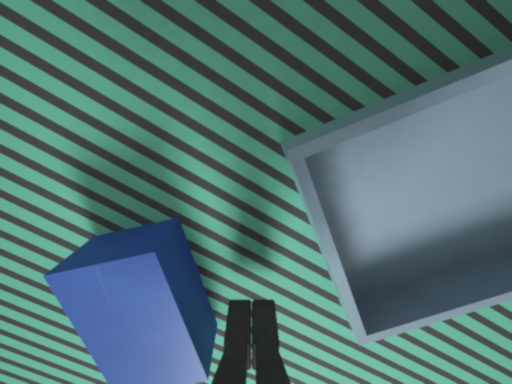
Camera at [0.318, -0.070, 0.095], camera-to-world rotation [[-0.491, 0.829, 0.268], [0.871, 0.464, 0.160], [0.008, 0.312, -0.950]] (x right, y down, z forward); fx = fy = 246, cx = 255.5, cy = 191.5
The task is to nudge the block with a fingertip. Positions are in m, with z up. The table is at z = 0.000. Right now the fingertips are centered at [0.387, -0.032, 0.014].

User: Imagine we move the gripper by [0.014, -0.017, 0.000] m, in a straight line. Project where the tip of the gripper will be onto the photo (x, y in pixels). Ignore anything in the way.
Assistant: [199, 319]

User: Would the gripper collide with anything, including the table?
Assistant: Yes
